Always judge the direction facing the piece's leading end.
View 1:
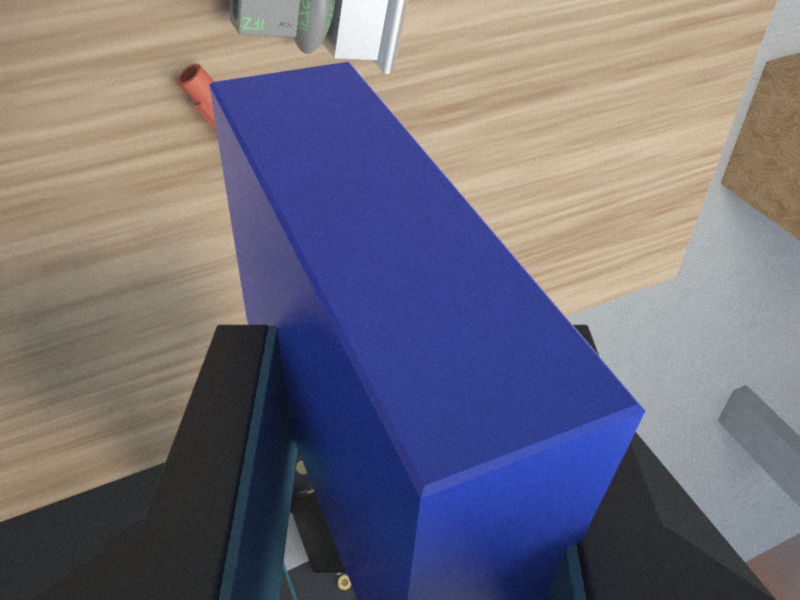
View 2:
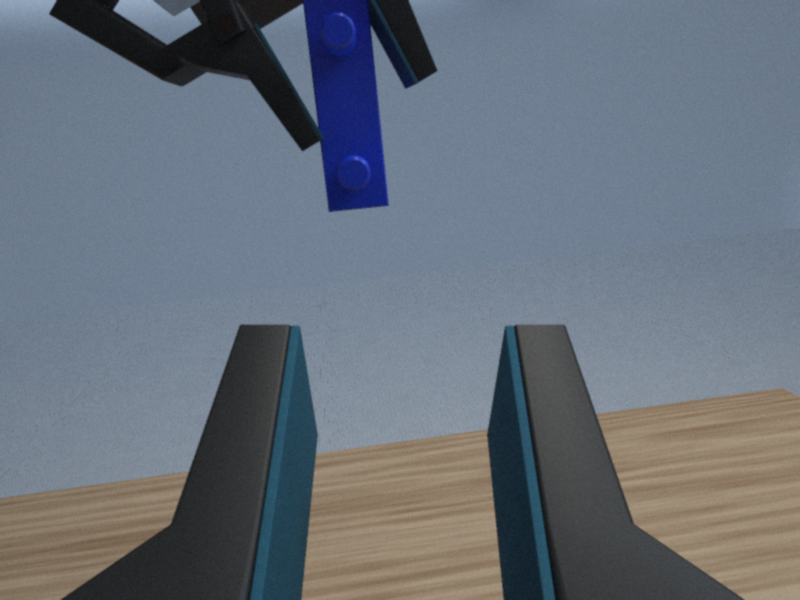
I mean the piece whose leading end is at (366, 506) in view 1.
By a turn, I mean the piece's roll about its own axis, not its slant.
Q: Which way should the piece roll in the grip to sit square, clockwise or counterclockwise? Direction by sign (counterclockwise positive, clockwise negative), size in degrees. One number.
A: 24
